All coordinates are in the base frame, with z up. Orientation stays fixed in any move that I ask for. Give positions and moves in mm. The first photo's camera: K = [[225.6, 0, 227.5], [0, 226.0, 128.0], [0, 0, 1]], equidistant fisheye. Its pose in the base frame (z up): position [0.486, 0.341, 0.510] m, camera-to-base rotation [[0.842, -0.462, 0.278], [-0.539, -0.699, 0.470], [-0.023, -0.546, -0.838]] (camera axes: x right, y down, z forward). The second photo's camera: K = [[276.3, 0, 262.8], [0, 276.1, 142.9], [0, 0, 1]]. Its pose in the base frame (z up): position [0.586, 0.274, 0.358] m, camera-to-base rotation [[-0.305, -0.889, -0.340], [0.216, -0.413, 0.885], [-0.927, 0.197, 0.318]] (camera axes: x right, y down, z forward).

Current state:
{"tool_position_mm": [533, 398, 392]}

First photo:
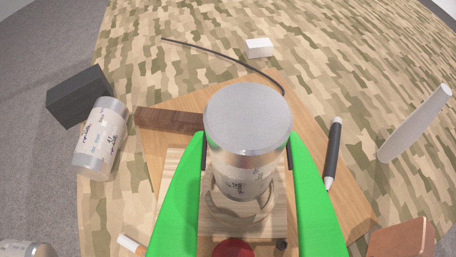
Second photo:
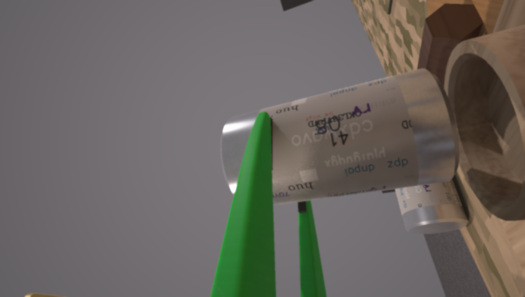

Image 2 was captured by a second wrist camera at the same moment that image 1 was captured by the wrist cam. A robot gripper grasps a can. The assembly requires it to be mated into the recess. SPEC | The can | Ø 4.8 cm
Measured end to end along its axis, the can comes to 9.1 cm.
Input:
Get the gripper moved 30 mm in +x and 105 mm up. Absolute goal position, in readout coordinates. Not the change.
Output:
[563, 398, 497]
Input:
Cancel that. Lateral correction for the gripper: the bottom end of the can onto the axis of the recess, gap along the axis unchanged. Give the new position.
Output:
[529, 394, 392]
